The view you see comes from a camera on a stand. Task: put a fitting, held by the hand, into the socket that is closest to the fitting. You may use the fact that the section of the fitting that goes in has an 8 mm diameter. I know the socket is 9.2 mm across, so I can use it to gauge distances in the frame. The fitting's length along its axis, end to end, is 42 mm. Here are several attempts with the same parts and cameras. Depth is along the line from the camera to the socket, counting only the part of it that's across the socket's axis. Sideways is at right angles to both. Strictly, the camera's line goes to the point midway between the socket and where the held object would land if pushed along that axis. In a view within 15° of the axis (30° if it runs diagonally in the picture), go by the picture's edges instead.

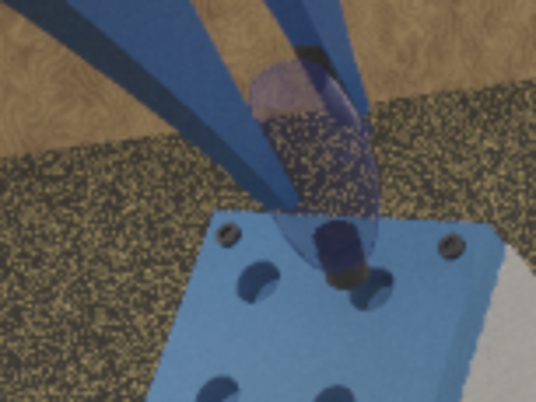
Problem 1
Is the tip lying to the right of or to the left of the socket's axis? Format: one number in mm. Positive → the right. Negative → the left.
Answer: -1.4
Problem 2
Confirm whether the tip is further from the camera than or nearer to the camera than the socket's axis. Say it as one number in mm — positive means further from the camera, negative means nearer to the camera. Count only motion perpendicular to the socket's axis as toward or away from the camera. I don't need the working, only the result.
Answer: 2.5
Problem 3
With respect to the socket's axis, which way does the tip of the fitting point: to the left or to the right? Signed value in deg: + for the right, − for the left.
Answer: -20
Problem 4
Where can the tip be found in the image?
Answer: [347, 275]
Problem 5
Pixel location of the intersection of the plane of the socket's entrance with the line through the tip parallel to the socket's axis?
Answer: [358, 286]

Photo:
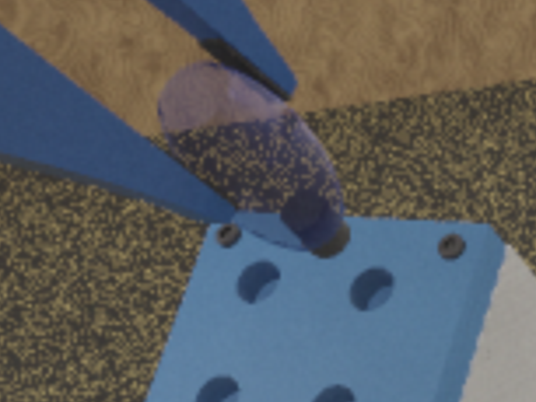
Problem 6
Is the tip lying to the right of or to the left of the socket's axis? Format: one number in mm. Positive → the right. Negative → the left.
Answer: 0.8
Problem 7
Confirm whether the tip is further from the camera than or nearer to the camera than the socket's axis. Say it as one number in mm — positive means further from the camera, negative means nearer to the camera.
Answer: -1.6
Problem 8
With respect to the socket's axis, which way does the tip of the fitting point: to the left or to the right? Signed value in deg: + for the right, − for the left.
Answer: 0
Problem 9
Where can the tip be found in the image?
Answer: [330, 239]
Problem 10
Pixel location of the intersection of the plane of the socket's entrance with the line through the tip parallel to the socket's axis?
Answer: [379, 290]
